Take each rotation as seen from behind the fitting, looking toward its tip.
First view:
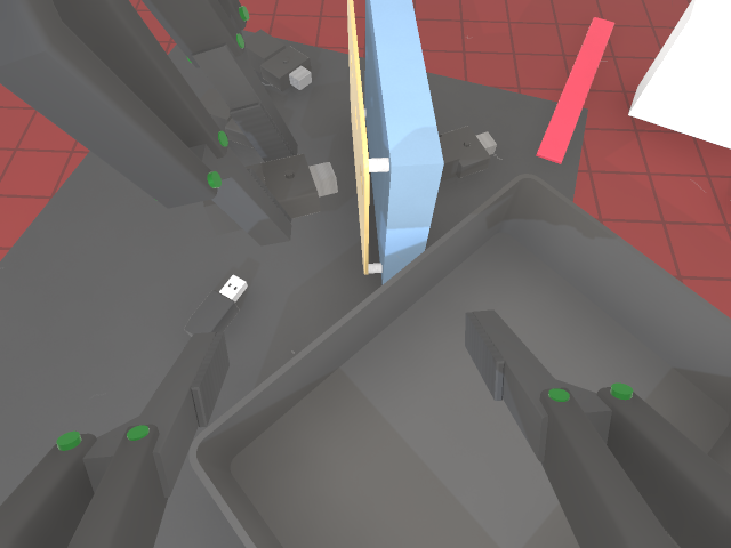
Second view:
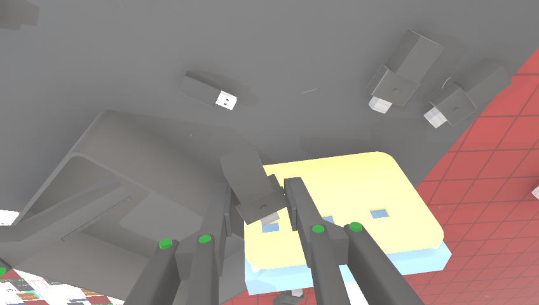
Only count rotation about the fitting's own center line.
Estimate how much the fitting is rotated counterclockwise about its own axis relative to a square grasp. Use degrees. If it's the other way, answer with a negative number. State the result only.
+12
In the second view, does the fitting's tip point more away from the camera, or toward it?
away
